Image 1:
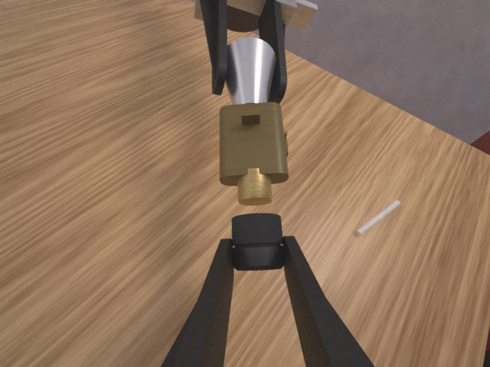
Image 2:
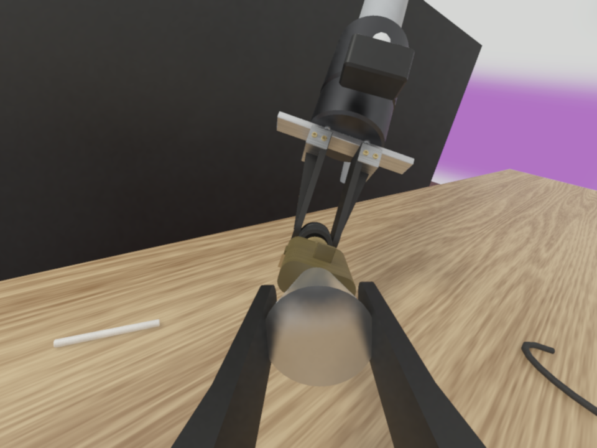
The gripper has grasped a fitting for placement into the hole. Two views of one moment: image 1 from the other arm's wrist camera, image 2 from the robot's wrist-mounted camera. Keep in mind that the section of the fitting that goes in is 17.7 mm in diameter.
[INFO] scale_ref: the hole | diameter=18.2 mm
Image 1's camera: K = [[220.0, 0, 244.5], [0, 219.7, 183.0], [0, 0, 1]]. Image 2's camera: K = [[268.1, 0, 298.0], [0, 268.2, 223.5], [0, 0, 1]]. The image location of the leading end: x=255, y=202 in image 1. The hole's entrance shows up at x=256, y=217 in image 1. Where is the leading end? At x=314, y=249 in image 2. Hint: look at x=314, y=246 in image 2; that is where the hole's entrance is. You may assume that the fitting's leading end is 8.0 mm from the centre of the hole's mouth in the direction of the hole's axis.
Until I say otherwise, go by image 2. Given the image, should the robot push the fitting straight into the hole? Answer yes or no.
Yes. It's lined up and straight, so guide it straight in.
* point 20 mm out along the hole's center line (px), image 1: x=254, y=179
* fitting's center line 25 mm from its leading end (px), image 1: x=252, y=157
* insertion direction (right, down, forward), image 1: [0.04, 0.95, -0.32]
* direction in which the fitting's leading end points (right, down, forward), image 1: [0.04, 0.95, -0.32]
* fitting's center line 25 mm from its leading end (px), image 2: x=315, y=263
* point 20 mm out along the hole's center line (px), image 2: x=315, y=255
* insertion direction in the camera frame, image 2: [0.05, -0.21, 0.98]
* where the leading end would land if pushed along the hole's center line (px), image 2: x=314, y=246
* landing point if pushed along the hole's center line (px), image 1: x=256, y=217

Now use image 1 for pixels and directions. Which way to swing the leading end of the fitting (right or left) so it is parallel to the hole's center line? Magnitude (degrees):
0.0 deg
